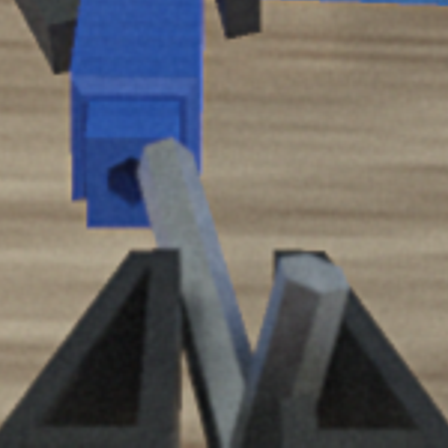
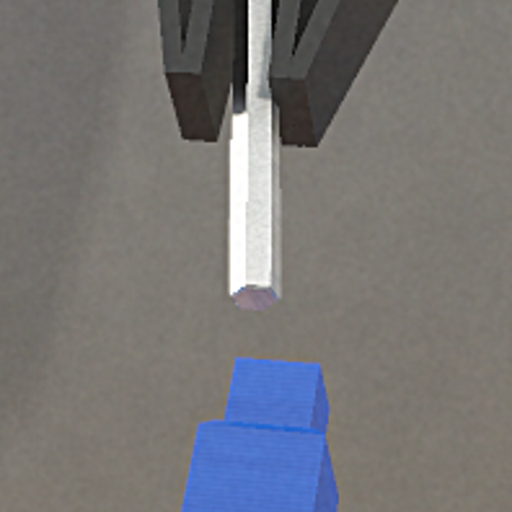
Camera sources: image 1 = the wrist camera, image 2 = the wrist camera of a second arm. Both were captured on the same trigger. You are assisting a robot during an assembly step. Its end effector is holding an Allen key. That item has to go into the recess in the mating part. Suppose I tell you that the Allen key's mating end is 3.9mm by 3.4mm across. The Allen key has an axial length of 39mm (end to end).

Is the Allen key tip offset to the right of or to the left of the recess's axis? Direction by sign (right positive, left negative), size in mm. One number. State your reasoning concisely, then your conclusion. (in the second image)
Tip at [254, 299], recess at [283, 383]
Gap along the axis ≈ 4.8 mm
Pushed straight in, it lands at [244, 353]
Its miss has a component of 43.7 px left
Scale that way ≈ 13.07 px/mm
Offset = 43.7 / 13.07 = 3.3 mm
Answer: -3.3

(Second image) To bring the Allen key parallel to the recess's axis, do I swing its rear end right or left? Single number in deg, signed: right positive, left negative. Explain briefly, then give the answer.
Tip at [254, 299]
20 mm back along its center line: [256, 95]
If it were straight, that would be at [293, 93]
The difference has a component of 36.2 px left
At about 12.07 px/mm, that's 36.2 / 12.07 = 3.0 mm
Its rear end leans asin(3.0 / 20) = 9° that way, so its tip points right
Answer: 9

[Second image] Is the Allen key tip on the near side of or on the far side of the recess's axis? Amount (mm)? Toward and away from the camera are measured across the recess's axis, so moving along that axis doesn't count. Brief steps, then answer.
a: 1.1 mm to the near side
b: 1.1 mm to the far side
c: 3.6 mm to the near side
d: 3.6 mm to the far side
The second image: tip at [254, 299], recess at [283, 383]
The first image: tip at [165, 161], recess at [131, 183]
Let g be the gap along the axis, d the offset away from the second image's camera, and s the offset to the right in the second image
s ≈ -3.3 mm
In the second image it looks 6.0 mm out along the axis: 0.88 g - 0.47 d - 0.01 s = 6.0
In the first image it looks -1.6 mm out along the axis: 0.47 g + 0.85 d + 0.26 s = -1.6
Solving: g = 4.9 mm, d = -3.6 mm
Answer: c

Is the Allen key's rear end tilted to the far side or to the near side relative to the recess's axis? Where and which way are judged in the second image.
Far side

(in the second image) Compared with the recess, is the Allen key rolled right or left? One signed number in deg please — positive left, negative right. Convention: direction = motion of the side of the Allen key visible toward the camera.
14
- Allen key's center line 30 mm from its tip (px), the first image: [234, 411]
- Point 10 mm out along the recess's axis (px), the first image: [125, 254]
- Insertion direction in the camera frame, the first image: [0.03, -0.26, 0.96]
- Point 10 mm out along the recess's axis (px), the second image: [302, 274]
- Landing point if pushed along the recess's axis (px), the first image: [166, 129]
